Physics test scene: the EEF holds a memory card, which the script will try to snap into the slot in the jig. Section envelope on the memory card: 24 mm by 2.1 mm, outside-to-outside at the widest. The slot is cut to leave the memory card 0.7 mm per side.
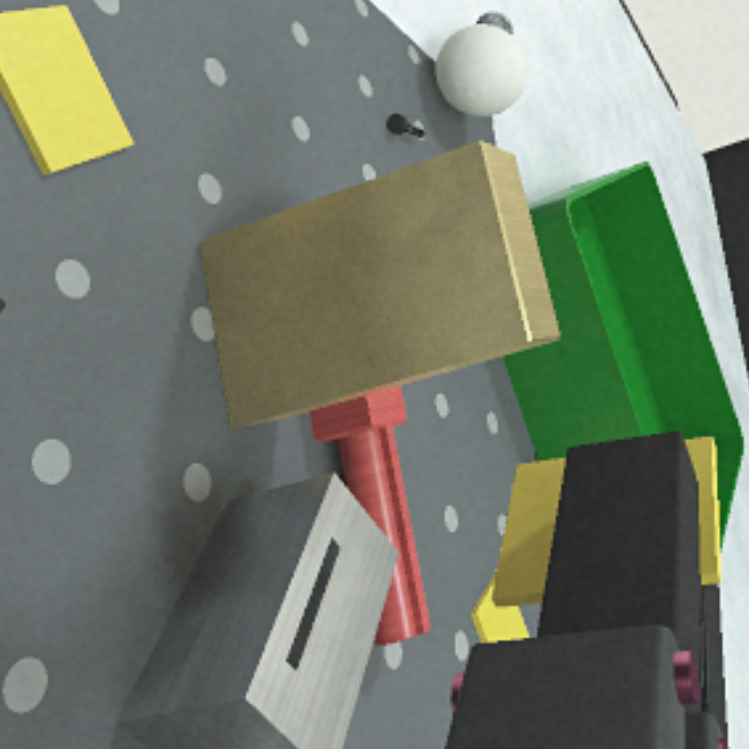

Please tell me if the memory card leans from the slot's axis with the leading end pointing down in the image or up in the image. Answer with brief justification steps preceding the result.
Leading end at (506, 531)
30 mm back along its center line: (703, 505)
If it were straight, that would be at (695, 488)
The difference has a component of 18.2 px down in the image
At about 7.5 px/mm, that's 18.2 / 7.5 = 2.4 mm
Its tail end leans asin(2.4 / 30) = 5° that way, so its leading end points up in the image
Answer: up

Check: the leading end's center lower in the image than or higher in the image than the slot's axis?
higher

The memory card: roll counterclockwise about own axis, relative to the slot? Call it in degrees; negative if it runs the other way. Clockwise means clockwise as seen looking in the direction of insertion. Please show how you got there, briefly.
Across its leading end, its midline runs from (492, 603) to (518, 469)
Matched to the slot, that would run from (493, 604) to (517, 468)
So it's rolled about 1° clockwise
Answer: -1

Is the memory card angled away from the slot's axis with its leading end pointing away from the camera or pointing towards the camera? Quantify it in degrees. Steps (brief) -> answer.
If it were straight, the memory card would be seen about 64° from end-on
It's seen about 70° from end-on
Its tail end leans 70 - 64 = 6° away from the camera, so its leading end points towards the camera
Answer: 6° towards

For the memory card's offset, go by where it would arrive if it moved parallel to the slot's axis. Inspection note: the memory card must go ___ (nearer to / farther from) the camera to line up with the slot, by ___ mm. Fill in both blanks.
Farther from, 23.6 mm

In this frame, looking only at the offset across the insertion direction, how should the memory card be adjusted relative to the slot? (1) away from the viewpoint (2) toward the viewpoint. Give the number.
1
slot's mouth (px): (315, 600)
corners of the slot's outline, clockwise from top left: (331, 537), (340, 547), (296, 671), (285, 660)
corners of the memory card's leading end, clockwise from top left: (516, 464), (520, 473), (495, 608), (490, 598)
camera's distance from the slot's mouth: 19.6 cm
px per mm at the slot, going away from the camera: 3.4
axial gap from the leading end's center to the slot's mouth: 52.6 mm
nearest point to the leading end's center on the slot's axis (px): (570, 544)
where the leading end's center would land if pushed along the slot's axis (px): (224, 595)
